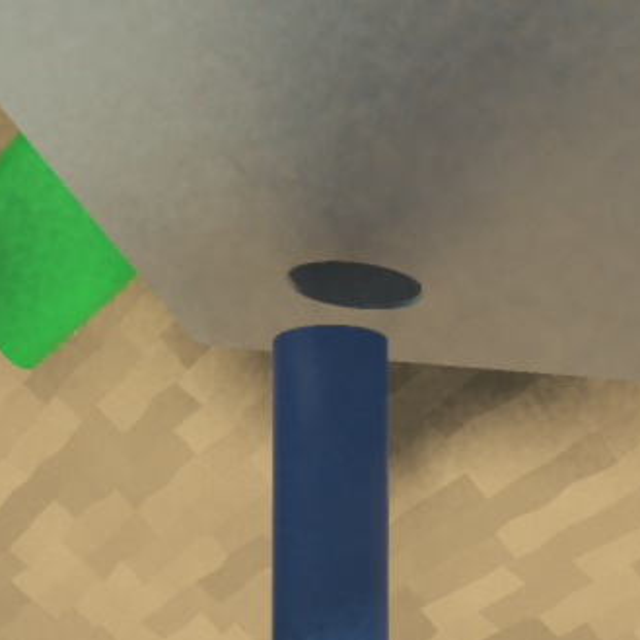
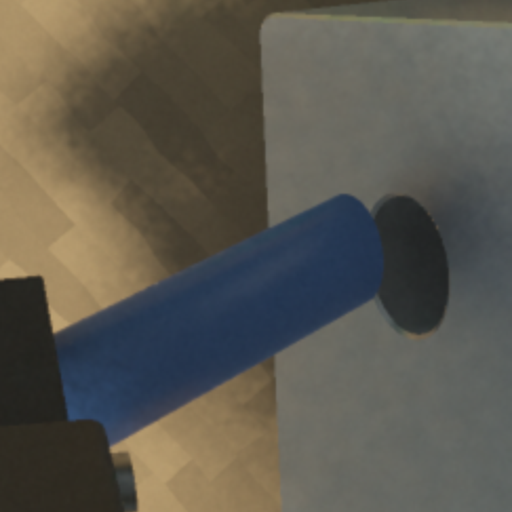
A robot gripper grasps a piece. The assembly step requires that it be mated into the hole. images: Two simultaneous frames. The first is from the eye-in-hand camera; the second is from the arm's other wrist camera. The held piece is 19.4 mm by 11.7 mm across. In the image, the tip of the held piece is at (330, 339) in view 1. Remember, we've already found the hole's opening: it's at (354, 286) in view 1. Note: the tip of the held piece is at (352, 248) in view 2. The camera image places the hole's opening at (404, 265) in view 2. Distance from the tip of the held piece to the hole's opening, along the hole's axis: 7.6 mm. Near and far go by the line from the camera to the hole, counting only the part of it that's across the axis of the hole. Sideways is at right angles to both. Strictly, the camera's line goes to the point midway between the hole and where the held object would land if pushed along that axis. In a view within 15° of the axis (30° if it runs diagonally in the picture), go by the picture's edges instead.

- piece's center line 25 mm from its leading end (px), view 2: (236, 309)
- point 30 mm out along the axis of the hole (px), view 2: (264, 306)
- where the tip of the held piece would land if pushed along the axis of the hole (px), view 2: (385, 239)
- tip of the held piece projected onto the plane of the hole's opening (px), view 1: (338, 295)
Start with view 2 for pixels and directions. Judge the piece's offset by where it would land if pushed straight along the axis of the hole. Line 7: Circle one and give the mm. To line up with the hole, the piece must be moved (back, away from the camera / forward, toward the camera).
Forward, toward the camera, 1.5 mm
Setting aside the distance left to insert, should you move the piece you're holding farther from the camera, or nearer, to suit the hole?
Nearer
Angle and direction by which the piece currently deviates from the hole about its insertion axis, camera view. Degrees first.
12° clockwise
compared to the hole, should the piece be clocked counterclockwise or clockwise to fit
counterclockwise
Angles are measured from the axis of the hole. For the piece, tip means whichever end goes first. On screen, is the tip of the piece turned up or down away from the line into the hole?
up
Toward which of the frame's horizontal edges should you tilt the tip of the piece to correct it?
Toward the bottom edge
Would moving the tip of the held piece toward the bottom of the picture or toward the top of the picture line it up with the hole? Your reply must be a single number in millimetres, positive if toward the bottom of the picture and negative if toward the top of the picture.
4.6
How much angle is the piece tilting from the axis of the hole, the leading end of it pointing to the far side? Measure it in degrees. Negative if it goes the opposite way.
-5
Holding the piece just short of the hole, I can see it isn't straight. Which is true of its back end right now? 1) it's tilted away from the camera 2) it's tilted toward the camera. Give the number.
1
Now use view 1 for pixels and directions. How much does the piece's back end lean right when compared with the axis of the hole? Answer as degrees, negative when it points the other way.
10
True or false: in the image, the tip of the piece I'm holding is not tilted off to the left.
False
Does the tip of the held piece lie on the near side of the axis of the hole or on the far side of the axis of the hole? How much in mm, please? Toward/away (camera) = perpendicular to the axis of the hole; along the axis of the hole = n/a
far side, 4.2 mm
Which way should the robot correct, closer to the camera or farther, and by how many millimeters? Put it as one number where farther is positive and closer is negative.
-4.2 mm
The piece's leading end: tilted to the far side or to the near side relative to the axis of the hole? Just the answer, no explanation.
far side
